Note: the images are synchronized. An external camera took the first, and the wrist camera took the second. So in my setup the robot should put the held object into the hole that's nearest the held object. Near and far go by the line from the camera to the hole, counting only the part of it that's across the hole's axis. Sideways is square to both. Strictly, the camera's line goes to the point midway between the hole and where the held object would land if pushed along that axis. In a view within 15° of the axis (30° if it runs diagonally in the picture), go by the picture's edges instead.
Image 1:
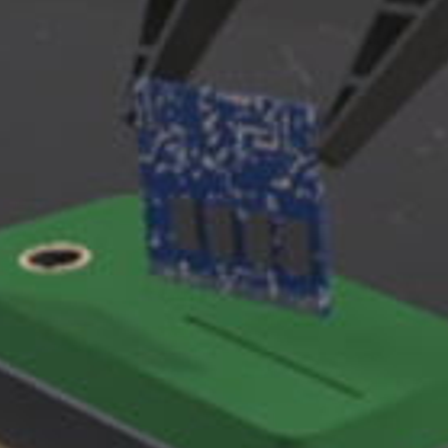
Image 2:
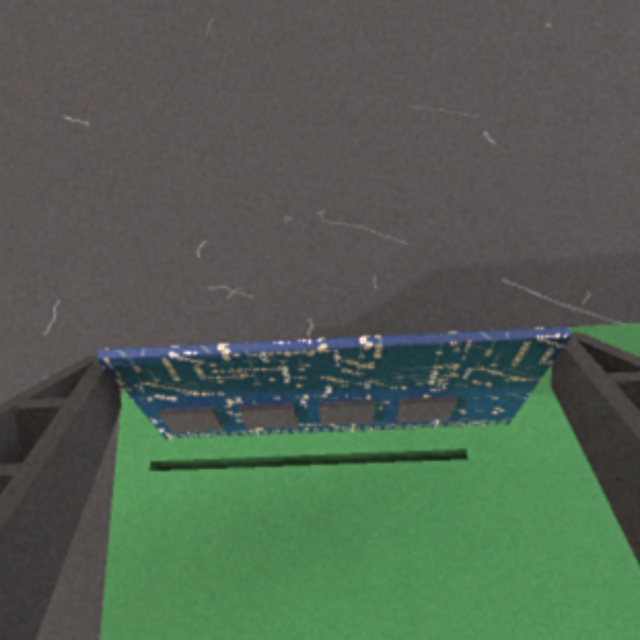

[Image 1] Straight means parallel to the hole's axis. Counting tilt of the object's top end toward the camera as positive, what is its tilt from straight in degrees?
-8°

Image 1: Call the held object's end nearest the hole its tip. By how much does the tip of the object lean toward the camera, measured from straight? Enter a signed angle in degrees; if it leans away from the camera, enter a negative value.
8°

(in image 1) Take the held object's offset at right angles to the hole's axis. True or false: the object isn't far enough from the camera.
False

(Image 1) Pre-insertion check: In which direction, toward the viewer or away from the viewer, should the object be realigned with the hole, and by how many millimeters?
Toward the viewer, 5.5 mm

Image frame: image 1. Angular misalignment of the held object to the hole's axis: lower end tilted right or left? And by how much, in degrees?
2° right

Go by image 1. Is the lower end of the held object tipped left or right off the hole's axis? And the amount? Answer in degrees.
2° right

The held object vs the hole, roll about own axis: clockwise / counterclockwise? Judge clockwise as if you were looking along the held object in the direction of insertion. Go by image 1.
counterclockwise

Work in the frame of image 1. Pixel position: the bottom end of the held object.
(237, 296)

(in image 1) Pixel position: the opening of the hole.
(270, 355)

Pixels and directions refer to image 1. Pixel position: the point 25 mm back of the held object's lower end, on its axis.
(229, 198)

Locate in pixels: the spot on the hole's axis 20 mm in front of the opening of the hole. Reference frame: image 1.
(266, 281)

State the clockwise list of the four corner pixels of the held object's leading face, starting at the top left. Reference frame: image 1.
(152, 277), (157, 276), (327, 315), (322, 317)

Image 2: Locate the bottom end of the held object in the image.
(335, 428)

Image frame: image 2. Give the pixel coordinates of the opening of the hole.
(303, 460)

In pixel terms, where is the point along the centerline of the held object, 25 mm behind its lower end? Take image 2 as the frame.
(333, 394)

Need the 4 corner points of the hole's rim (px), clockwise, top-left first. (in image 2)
(152, 460), (463, 448), (464, 459), (152, 471)

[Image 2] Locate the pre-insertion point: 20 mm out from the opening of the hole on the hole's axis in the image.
(286, 434)

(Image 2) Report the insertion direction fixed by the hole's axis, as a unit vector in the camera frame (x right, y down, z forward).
[0.19, 0.41, 0.89]

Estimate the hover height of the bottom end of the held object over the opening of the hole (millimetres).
14.2

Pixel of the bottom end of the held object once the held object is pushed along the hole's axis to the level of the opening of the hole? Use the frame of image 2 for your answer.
(344, 447)

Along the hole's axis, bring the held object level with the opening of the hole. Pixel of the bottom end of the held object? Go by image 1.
(239, 348)
